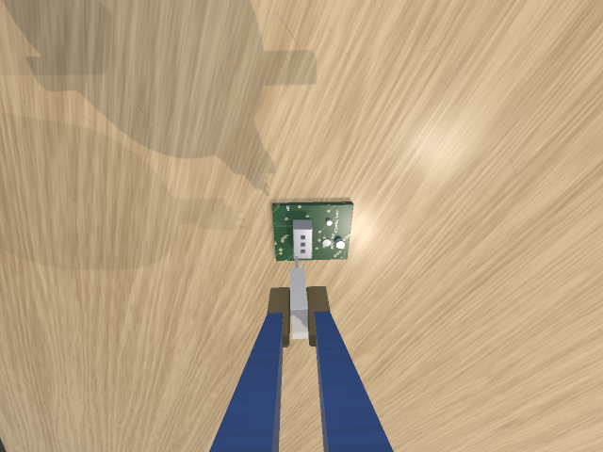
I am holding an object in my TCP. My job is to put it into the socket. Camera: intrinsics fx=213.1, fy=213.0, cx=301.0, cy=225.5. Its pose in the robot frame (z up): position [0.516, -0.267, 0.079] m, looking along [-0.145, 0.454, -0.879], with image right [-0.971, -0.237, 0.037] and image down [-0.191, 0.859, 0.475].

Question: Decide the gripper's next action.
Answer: Move the object 0.4 cm right and 0.6 cm farther from the camera. Then push it straight in.
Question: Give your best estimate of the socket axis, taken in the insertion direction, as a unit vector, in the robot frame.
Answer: [0.00, 0.00, -1.00]
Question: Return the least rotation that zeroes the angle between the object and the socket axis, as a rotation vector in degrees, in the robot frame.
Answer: [0, 1, 0]
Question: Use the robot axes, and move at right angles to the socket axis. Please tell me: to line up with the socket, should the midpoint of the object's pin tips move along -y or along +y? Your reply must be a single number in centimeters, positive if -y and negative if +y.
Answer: -0.5
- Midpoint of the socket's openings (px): (302, 244)
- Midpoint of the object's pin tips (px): (296, 265)
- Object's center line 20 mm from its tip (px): (298, 296)
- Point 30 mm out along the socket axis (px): (305, 278)
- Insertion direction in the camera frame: [-0.04, -0.47, 0.88]
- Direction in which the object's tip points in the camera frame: [-0.05, -0.47, 0.88]
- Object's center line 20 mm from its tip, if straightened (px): (297, 297)
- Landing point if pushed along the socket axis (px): (295, 236)
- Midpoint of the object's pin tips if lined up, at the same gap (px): (305, 274)
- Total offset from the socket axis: 0.7 cm
